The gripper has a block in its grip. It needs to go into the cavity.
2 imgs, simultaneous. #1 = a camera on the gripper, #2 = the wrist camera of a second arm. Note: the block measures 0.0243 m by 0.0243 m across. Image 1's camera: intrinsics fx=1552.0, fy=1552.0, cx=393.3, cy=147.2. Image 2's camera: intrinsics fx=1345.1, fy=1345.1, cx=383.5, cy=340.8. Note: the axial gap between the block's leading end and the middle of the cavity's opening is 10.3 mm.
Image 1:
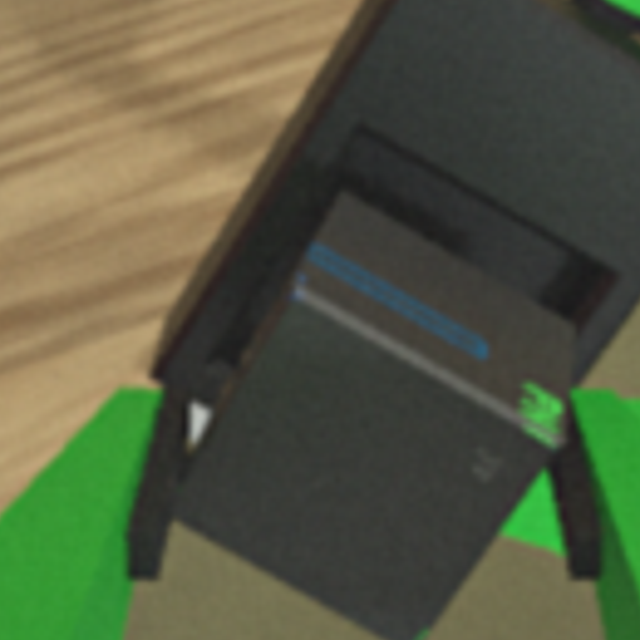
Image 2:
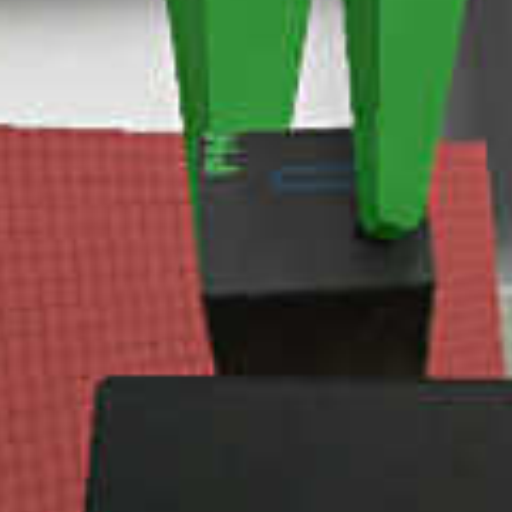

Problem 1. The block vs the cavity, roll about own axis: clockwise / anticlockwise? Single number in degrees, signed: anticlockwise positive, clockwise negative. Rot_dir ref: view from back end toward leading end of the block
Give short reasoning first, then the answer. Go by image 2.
Across its leading end, its midline runs from [216, 358] to [426, 345]
Matched to the cavity, that would run from [216, 360] to [426, 343]
So it's rolled about 2° anticlockwise
So: +2
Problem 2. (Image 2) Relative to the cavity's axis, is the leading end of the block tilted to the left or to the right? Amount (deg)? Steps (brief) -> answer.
Leading end at [321, 351]
20 mm back along its center line: [312, 203]
If it were straight, that would be at [327, 191]
The difference has a component of 14.4 px to the left
At about 8.59 px/mm, that's 14.4 / 8.59 = 1.7 mm
Its back end leans asin(1.7 / 20) = 5° that way, so its leading end points to the right
So: 5 deg right
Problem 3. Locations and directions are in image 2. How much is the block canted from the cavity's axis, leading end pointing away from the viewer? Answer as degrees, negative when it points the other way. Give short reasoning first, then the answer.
Leading end at [321, 351]
20 mm back along its center line: [312, 203]
If it were straight, that would be at [327, 191]
The difference has a component of 11.2 px away from the viewer
At about 4.08 px/mm, that's 11.2 / 4.08 = 2.7 mm
Its back end leans asin(2.7 / 20) = 8° that way, so its leading end points toward the viewer
So: -8
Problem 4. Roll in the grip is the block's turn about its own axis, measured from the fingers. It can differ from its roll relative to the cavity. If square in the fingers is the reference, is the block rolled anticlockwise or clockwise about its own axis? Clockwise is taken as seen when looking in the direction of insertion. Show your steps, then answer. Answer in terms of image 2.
Across its leading end, its midline runs from [216, 358] to [426, 345]
Square in the fingers, that would run from [225, 331] to [411, 370]
So it's rolled about 29° clockwise
So: clockwise
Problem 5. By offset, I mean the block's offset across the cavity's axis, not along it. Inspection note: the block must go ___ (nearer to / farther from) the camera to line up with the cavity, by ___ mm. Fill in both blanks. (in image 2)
Nearer to, 2.0 mm
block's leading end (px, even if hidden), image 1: [394, 358]
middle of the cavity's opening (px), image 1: [410, 322]
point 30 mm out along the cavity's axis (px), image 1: [419, 476]
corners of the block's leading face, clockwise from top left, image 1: [345, 196], [566, 325], [440, 510], [229, 389]
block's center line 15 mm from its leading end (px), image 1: [368, 438]
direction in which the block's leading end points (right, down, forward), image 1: [0.15, -0.32, 0.94]
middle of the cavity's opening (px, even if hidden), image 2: [318, 435]
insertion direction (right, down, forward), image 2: [-0.01, 0.93, -0.38]
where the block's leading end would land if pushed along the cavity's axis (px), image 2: [319, 441]
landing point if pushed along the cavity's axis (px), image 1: [392, 312]
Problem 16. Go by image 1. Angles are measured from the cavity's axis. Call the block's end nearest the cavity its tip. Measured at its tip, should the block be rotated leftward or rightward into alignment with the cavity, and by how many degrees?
Leftward, 9°
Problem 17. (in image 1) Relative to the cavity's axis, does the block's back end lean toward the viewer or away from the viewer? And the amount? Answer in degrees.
0 deg
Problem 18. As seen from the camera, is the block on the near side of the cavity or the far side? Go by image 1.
near
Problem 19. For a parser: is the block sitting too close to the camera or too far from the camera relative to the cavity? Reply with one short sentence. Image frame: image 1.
It is too close to the camera.
